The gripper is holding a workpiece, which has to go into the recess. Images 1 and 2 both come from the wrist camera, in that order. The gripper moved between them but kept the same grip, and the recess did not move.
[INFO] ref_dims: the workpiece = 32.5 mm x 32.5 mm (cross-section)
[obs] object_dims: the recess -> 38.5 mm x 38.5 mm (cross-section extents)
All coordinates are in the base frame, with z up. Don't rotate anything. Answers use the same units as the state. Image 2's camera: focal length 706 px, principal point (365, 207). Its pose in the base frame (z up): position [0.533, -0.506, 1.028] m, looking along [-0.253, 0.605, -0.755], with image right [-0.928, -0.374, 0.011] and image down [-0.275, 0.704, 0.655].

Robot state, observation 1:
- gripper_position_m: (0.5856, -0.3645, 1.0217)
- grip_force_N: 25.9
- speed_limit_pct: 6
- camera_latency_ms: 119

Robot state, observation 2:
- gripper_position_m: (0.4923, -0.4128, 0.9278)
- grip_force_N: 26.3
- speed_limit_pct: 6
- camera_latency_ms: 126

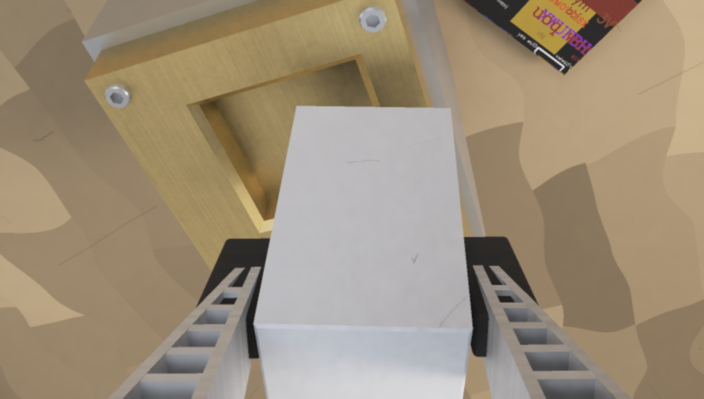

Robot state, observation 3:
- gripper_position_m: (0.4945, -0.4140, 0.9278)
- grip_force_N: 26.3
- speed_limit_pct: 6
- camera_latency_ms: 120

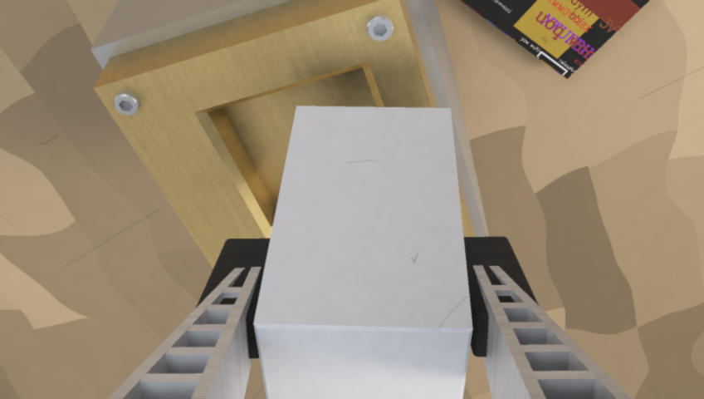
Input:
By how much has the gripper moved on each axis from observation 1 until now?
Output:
(-0.0911, -0.0495, -0.0939)
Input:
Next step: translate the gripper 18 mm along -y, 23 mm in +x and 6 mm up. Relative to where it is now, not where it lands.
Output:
(0.0230, -0.0180, 0.0060)
